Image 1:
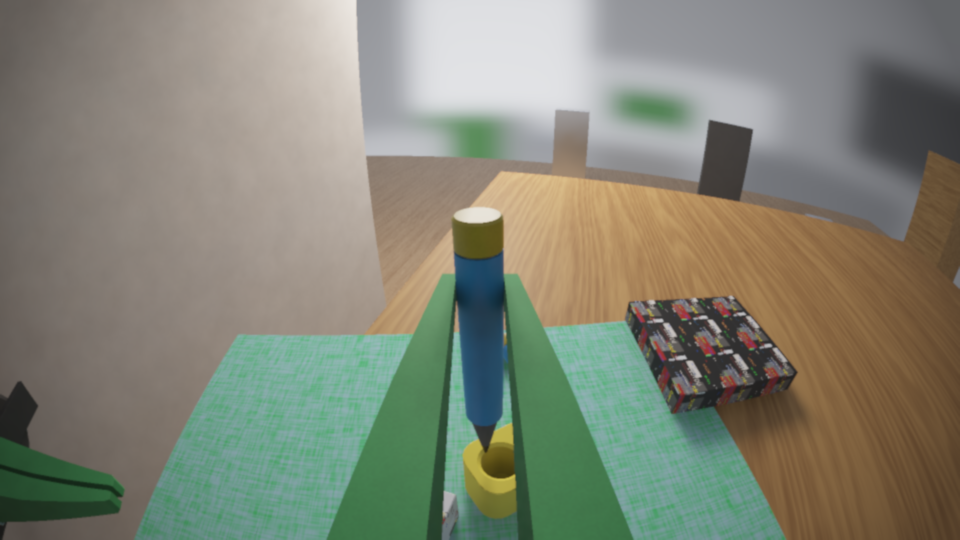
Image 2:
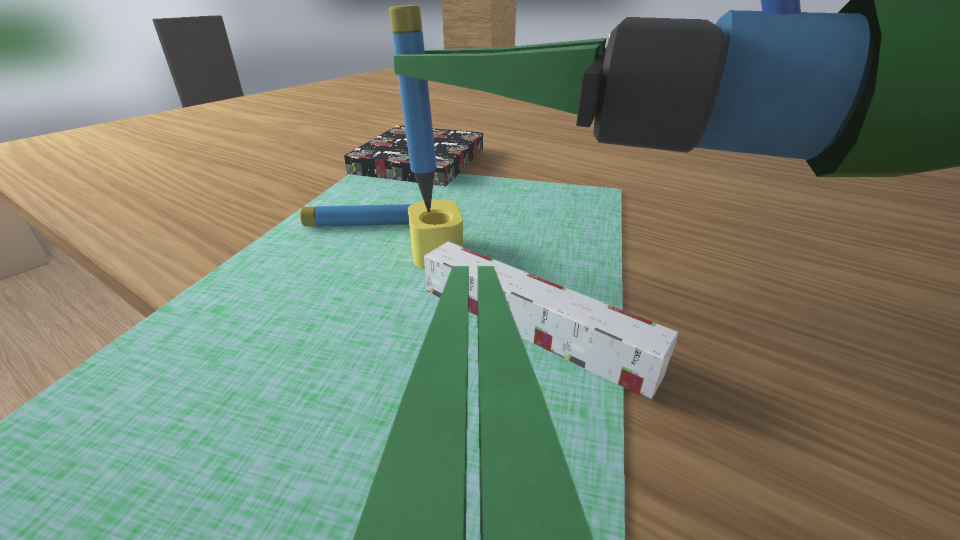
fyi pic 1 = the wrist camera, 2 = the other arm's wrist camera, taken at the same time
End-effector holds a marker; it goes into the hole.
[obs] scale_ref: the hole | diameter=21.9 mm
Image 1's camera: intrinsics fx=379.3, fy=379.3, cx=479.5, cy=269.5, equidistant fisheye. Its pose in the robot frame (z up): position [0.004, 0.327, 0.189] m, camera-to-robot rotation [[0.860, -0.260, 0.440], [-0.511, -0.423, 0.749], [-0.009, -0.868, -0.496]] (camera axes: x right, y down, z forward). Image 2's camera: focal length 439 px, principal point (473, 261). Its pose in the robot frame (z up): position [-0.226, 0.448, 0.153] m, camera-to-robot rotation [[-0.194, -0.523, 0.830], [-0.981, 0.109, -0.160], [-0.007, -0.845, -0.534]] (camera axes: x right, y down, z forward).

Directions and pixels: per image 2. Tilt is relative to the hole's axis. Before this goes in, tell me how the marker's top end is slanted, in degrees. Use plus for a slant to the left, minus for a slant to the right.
+2.7°
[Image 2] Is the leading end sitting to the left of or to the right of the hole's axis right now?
left
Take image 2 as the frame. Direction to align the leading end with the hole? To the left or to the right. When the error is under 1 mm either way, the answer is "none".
right
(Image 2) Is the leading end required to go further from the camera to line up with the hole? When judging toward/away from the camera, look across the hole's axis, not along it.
yes
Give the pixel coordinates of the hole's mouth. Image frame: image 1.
(500, 460)
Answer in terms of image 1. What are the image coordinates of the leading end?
(485, 451)
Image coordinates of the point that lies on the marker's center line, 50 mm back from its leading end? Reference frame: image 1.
(483, 387)
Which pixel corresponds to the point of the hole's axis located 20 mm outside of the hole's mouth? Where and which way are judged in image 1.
(501, 440)
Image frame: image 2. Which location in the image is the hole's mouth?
(436, 216)
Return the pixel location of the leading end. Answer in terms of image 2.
(429, 212)
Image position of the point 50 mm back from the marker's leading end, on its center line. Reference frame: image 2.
(420, 144)
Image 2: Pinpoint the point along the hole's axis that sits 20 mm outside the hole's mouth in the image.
(434, 192)
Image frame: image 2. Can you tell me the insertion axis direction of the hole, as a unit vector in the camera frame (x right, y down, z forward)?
[0.01, 0.85, 0.53]
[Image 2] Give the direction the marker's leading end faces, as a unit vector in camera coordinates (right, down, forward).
[0.05, 0.84, 0.54]
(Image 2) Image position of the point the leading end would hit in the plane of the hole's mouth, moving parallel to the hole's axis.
(429, 221)
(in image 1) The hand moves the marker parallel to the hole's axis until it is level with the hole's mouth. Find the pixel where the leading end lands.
(485, 458)
